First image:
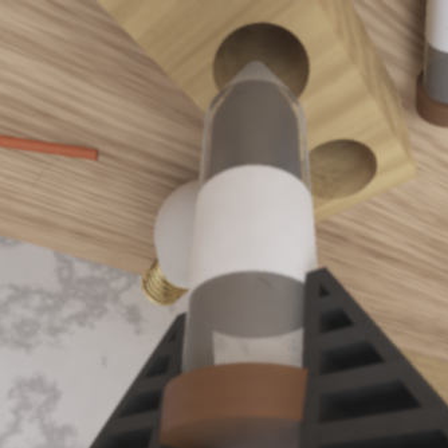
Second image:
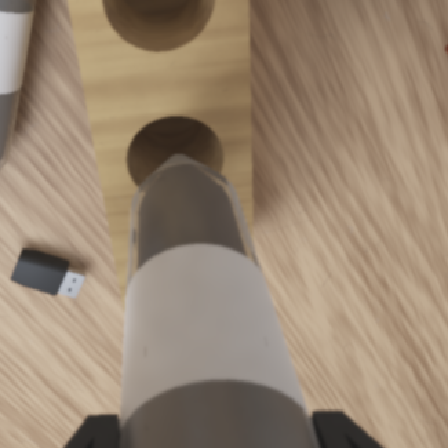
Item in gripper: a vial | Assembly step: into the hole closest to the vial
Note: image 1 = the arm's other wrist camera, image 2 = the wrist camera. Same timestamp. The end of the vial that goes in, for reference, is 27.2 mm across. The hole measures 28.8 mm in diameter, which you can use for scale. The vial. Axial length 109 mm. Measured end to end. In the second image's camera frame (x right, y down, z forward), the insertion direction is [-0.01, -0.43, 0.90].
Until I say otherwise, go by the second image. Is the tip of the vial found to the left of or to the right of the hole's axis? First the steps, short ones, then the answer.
Leading end at (178, 164), hole at (175, 160)
Gap along the axis ≈ 0.1 mm
Pushed straight in, it lands at (178, 164)
Its miss has a component of 3.4 px to the right
Scale that way ≈ 3.4 px/mm
Offset = 3.4 / 3.4 = 1.0 mm
So: right
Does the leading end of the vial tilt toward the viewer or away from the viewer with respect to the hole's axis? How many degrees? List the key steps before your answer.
If it were straight, the vial would be seen about 29° from end-on
It's seen about 29° from end-on
Its tail end leans 29 - 29 = 0°
So: 0°
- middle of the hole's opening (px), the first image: (261, 73)
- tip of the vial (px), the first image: (255, 72)
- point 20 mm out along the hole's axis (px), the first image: (261, 117)
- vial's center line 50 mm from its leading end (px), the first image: (254, 197)
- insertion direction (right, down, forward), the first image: [0.01, -0.87, 0.50]
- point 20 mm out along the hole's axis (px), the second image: (179, 197)
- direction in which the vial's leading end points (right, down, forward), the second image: [-0.01, -0.43, 0.90]
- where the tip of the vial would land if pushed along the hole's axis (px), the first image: (255, 71)
